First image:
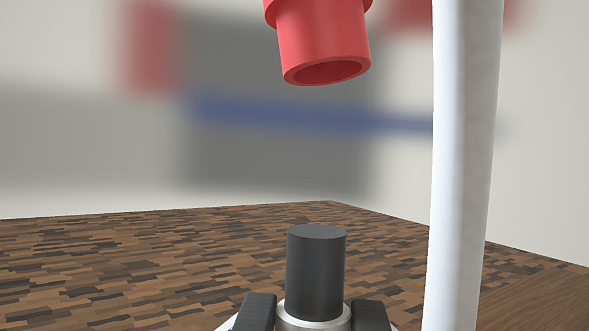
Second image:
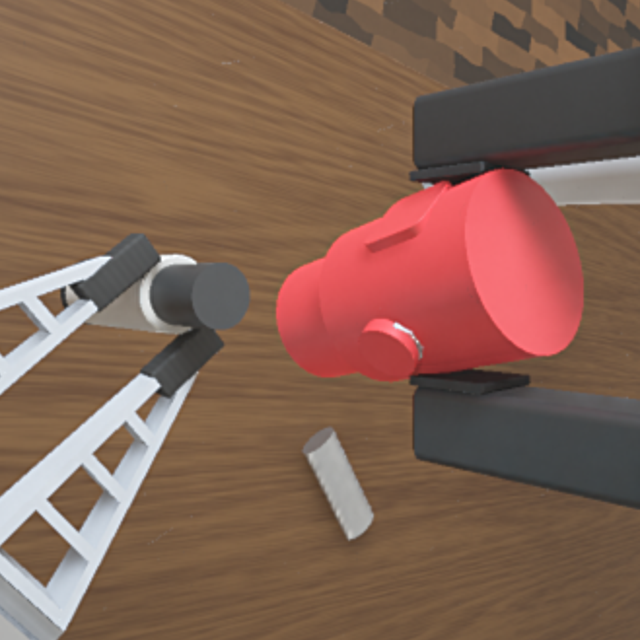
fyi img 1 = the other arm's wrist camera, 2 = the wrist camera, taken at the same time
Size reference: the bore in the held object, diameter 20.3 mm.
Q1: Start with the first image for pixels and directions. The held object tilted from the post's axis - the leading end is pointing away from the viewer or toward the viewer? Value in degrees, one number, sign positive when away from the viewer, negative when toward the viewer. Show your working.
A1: If it were straight, the held object would be seen about 99° from end-on
It's seen about 107° from end-on
Its back end leans 107 - 99 = 8° away from the viewer, so its leading end points toward the viewer
Answer: -8

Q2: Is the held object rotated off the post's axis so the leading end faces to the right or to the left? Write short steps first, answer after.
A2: Leading end at (327, 73)
20 mm back along its center line: (317, 7)
If it were straight, that would be at (330, 2)
The difference has a component of 12.4 px to the left
At about 3.46 px/mm, that's 12.4 / 3.46 = 3.6 mm
Its back end leans asin(3.6 / 20) = 10° that way, so its leading end points to the right
Answer: right

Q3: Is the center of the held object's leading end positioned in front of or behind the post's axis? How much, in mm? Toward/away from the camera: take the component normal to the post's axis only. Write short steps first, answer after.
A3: The first image: leading end at (327, 73), post at (316, 230)
The second image: leading end at (322, 320), post at (221, 296)
Let g be the gap along the axis, d the offset away from the first image's camera, and s the offset to the right in the first image
s ≈ 1.1 mm
In the first image it looks 45.2 mm out along the axis: 0.97 g + 0.24 d = 45.2
In the second image it looks 4.6 mm across the axis (down is positive): -0.66 d + 0.75 s = 4.6
Solving: g = 48.0 mm, d = -5.7 mm
Answer: in front, 5.7 mm
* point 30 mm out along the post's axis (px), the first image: (320, 135)
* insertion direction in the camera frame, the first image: [-0.04, 1.00, 0.08]
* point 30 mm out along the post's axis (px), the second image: (287, 298)
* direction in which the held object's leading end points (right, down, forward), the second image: [-0.63, 0.23, 0.74]
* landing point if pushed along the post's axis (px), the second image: (210, 312)
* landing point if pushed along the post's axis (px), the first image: (320, 235)

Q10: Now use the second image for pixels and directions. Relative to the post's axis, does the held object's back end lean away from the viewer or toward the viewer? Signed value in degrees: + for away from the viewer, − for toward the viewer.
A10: -1
